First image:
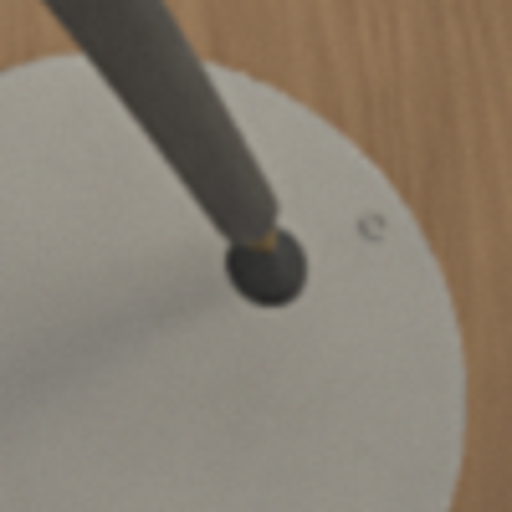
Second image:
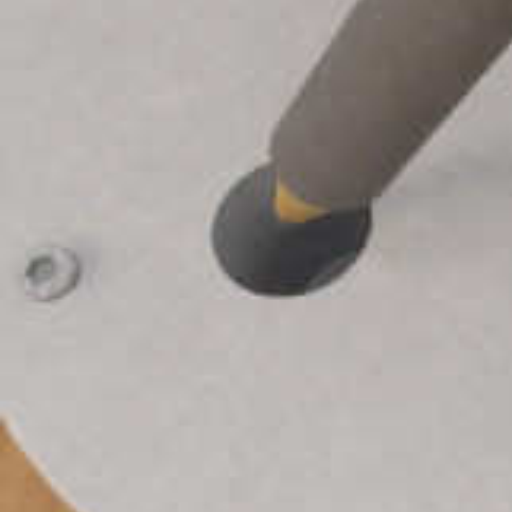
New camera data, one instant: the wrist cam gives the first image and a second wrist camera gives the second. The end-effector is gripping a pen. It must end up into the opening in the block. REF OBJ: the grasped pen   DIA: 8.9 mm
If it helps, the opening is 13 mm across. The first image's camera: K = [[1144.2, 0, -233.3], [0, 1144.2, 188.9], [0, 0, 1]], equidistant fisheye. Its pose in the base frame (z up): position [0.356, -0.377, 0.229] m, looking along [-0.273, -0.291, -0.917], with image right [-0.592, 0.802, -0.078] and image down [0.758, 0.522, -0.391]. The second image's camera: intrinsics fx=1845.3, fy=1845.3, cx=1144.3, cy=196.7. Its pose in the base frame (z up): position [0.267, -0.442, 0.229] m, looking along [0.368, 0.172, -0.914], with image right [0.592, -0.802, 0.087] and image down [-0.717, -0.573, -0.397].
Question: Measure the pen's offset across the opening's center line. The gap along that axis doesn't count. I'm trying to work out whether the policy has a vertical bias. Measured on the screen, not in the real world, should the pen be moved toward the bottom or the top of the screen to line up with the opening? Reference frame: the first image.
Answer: Bottom

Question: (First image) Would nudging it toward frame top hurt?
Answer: Yes

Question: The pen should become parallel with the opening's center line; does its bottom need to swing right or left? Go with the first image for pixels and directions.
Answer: Left

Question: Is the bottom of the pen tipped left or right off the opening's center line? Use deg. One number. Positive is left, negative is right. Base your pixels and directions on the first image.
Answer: -30

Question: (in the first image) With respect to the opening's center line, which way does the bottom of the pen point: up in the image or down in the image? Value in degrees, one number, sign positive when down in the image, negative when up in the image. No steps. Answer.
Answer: +1
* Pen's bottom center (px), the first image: (271, 253)
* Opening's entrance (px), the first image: (267, 264)
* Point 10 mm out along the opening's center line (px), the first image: (290, 240)
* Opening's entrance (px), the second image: (292, 225)
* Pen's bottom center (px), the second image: (281, 224)
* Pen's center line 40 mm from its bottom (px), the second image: (413, 48)
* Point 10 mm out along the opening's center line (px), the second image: (250, 177)
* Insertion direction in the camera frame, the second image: [-0.09, 0.40, 0.91]
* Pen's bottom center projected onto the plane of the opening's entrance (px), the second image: (290, 235)
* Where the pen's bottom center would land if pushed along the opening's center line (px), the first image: (266, 259)

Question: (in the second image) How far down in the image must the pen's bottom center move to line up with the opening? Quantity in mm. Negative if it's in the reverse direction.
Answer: -0.9

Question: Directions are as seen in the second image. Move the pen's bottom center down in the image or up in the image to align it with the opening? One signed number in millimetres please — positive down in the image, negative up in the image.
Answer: -0.9
